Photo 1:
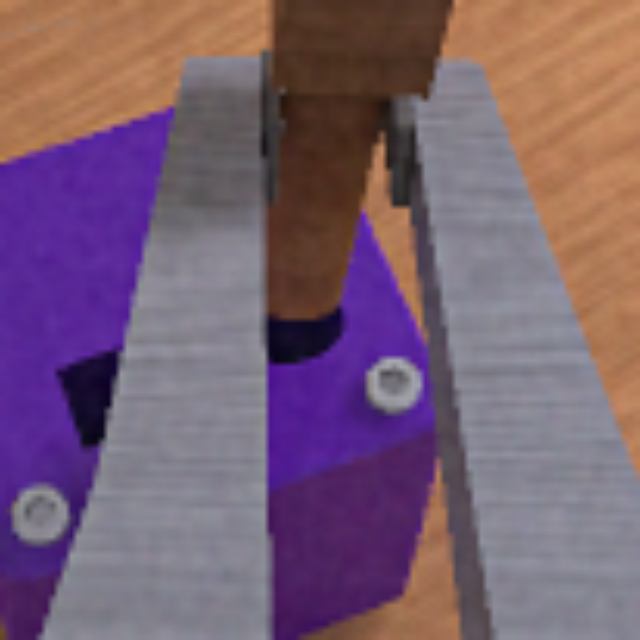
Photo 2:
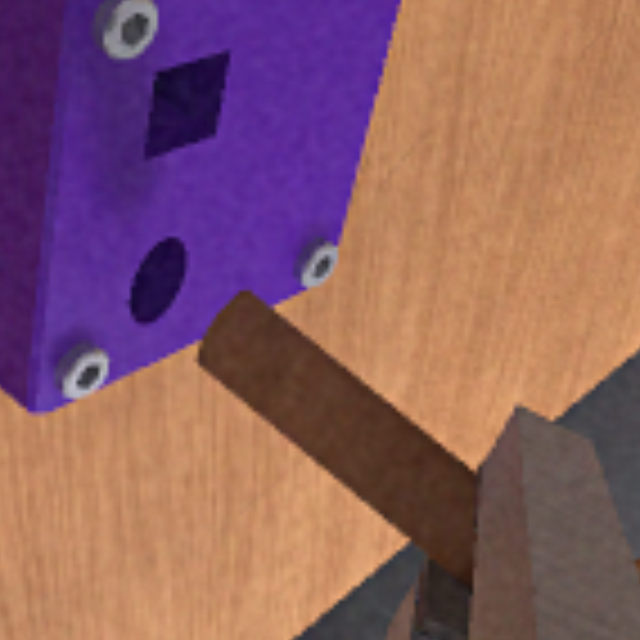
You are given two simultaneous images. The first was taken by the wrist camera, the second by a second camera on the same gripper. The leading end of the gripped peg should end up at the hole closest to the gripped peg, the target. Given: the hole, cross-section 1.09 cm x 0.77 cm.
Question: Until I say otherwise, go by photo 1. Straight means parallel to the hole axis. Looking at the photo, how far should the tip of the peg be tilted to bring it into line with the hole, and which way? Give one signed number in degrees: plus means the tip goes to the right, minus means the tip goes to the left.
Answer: 3°
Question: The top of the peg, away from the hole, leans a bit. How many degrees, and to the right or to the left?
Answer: 3° to the right
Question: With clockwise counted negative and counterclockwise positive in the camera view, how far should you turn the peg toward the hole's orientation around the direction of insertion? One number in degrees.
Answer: +22°
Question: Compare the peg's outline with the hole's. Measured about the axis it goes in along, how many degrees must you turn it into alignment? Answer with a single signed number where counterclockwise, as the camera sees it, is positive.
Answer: +22 degrees
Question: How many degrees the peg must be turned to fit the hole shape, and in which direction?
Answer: 22° counterclockwise
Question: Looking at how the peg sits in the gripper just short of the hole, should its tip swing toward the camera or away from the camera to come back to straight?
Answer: Its tip should swing 3° away from the camera.
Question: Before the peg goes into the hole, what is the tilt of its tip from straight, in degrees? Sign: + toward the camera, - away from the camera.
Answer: +3°
